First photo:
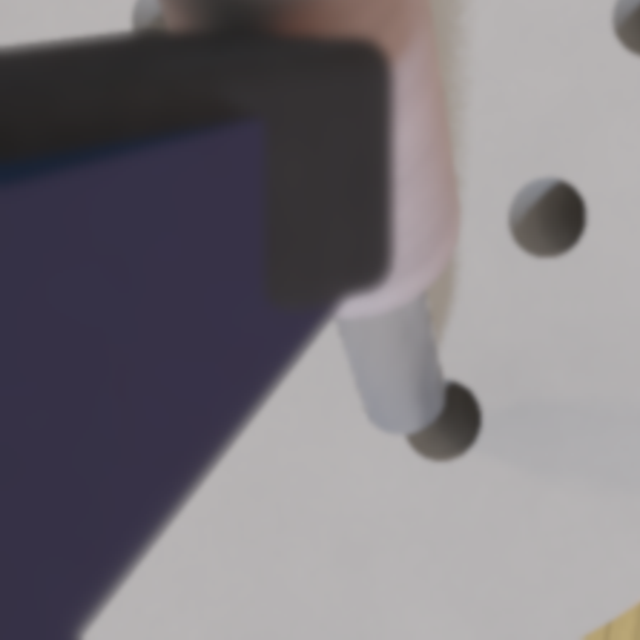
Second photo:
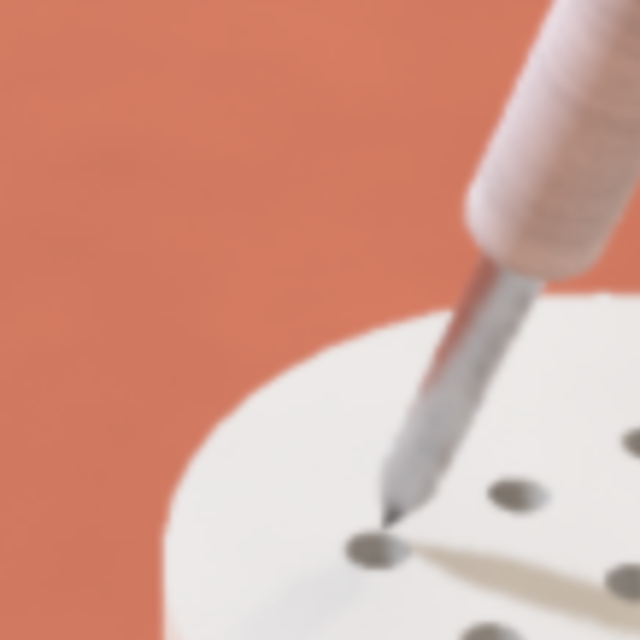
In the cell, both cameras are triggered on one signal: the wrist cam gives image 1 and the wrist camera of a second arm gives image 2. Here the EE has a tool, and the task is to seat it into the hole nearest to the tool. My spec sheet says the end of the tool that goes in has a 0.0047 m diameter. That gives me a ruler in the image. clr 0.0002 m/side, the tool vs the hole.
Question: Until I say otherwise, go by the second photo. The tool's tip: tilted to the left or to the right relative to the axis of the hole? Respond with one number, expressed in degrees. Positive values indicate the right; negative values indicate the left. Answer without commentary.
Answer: -12
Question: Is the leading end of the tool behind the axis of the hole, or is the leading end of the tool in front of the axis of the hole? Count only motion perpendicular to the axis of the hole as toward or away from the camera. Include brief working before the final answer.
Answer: The second photo: tip at [386, 524], hole at [376, 550]
The first photo: tip at [411, 422], hole at [442, 420]
Let g be the gap along the axis, d the offset away from the second photo's camera, and s the offset to the right in the second photo
s ≈ 0.6 mm
In the second photo it looks 2.0 mm out along the axis: 0.82 g + 0.57 d = 2.0
In the first photo it looks 1.7 mm out along the axis: 0.41 g + 0.91 d + 0.08 s = 1.7
Solving: g = 1.7 mm, d = 1.0 mm
So: behind
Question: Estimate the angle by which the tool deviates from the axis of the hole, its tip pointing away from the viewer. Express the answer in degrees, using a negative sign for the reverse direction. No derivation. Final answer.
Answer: +26
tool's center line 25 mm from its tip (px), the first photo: [382, 312]
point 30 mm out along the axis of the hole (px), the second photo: [399, 195]
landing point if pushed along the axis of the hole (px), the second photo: [384, 542]
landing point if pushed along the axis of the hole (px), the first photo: [422, 418]
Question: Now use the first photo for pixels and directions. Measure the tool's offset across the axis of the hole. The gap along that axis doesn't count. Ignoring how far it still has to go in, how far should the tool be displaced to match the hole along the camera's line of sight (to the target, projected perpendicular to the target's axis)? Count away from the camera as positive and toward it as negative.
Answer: -1.2 mm
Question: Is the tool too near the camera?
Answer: No
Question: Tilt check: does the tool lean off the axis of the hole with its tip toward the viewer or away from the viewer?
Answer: away
